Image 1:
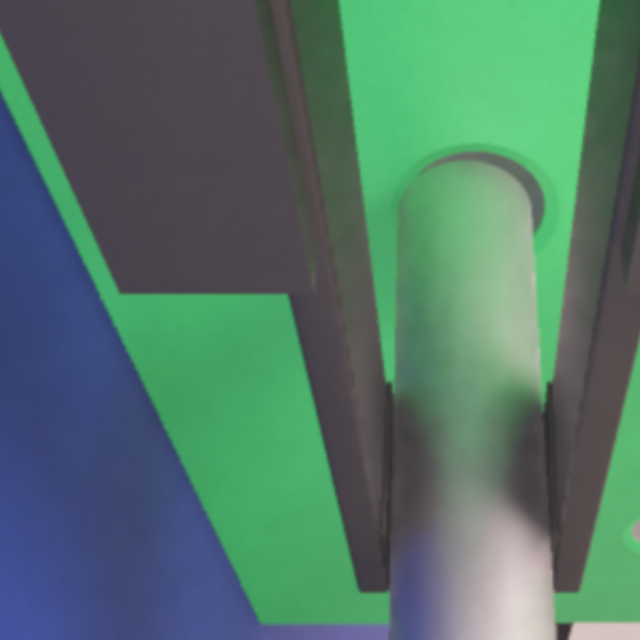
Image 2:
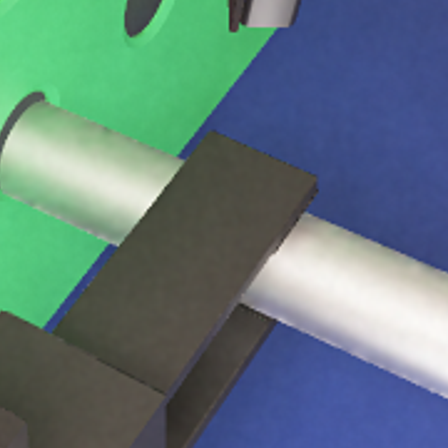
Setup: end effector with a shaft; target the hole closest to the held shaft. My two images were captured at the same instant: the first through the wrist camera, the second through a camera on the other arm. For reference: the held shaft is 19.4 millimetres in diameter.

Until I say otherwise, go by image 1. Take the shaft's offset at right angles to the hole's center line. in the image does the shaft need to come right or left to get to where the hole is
right
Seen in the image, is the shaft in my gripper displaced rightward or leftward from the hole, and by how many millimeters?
Leftward, 1.5 mm
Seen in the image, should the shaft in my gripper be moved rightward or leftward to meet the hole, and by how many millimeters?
Rightward, 1.5 mm
